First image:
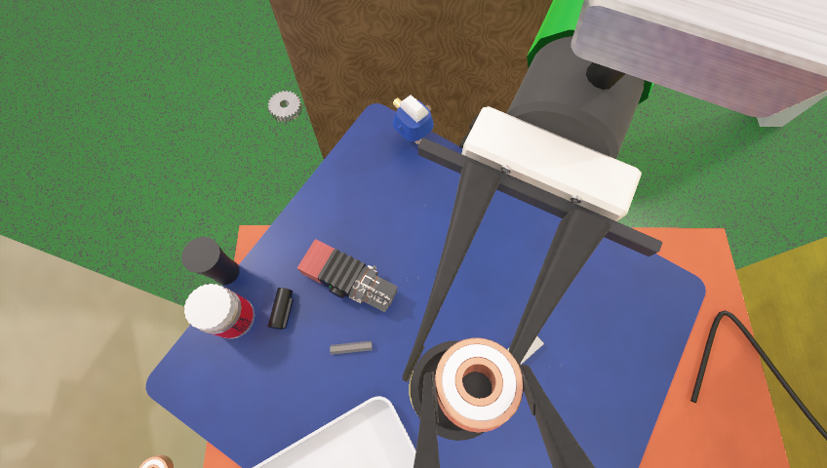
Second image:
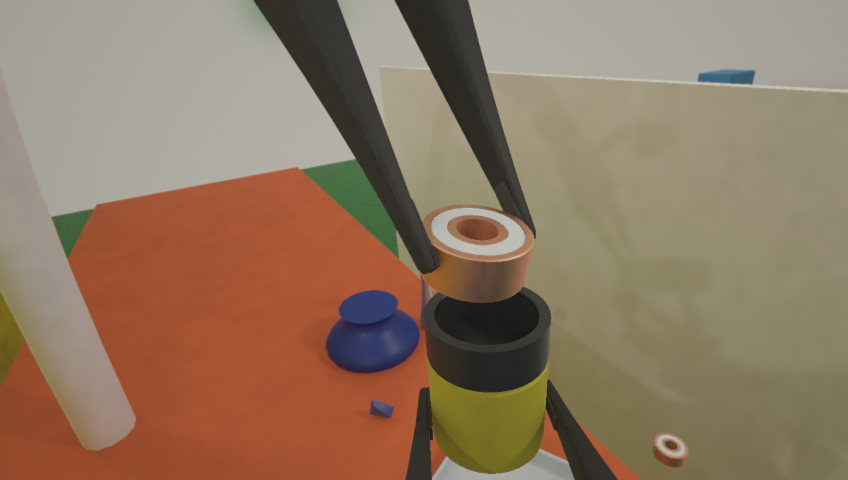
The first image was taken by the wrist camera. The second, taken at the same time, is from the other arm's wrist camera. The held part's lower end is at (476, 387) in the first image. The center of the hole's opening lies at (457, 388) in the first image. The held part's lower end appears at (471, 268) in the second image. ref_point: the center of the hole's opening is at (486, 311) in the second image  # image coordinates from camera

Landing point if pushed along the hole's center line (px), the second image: (472, 317)
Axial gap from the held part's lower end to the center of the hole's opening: 14.1 mm

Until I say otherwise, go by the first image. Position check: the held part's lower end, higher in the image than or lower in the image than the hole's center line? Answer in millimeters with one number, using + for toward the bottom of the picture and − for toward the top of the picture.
-0.3

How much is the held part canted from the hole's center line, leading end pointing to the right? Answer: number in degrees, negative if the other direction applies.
4

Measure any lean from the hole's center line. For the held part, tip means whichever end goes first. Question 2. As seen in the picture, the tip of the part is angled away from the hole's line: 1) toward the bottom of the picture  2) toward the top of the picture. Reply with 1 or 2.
1
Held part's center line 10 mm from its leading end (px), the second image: (476, 232)
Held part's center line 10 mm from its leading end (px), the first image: (478, 381)

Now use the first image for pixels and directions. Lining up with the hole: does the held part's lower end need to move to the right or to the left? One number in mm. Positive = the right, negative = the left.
-4.3

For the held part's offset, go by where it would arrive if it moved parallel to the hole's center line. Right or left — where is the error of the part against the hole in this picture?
Right
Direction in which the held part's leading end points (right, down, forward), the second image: [-0.07, 0.85, 0.51]
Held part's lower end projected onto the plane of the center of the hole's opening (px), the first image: (469, 387)
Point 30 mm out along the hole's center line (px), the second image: (484, 202)
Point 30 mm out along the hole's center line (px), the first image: (470, 388)

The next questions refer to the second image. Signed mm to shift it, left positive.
-3.4 mm

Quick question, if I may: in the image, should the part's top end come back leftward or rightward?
It should come back 9° leftward.

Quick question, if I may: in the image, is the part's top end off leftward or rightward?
It is off 9° rightward.
